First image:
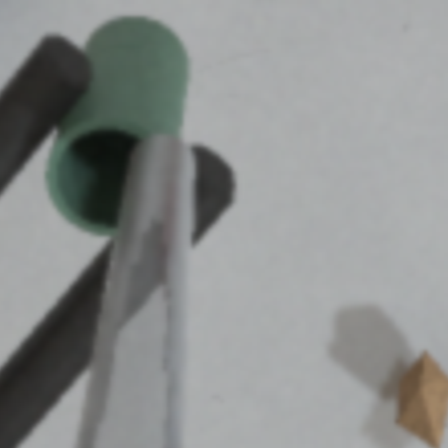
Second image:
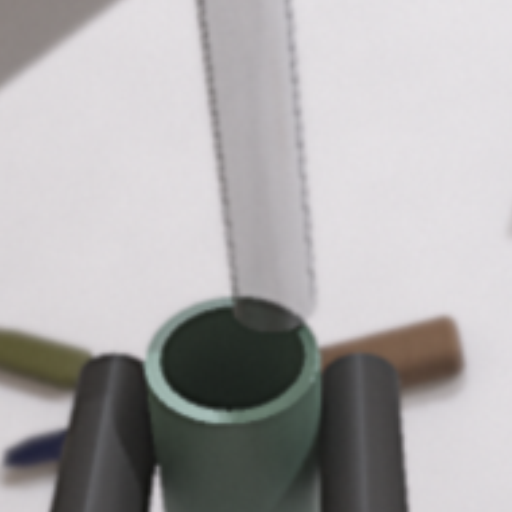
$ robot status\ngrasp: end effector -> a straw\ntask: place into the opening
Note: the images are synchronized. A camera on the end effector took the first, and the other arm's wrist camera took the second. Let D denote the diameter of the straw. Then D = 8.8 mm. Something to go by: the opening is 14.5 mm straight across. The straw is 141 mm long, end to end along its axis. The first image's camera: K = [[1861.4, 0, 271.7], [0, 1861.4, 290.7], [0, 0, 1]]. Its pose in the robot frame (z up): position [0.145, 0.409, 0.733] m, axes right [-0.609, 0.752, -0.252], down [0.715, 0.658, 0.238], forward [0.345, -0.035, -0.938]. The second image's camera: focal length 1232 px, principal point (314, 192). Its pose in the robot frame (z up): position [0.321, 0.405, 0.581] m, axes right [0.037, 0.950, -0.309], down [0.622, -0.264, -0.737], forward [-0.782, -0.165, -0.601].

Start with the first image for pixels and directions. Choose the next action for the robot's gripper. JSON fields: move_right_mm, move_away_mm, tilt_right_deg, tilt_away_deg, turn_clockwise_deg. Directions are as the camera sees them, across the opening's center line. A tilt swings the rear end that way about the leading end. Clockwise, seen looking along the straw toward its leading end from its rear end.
{"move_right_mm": -6.6, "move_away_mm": 3.7, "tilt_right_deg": 0, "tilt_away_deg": 9, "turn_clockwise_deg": 0}
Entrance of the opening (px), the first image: (109, 178)
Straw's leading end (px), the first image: (162, 165)
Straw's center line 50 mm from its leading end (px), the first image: (150, 266)
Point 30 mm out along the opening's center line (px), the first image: (88, 271)
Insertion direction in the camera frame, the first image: [0.01, -0.43, 0.90]
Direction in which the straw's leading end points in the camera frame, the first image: [-0.03, -0.29, 0.96]
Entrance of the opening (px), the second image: (232, 356)
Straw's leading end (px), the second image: (275, 306)
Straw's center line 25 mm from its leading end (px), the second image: (253, 87)
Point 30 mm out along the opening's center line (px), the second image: (217, 107)
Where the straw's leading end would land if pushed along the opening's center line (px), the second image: (276, 311)
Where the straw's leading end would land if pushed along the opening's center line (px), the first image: (162, 163)

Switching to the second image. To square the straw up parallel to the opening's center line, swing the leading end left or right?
Left

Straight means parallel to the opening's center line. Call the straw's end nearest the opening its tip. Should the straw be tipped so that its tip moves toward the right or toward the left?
Its tip should move toward the left.
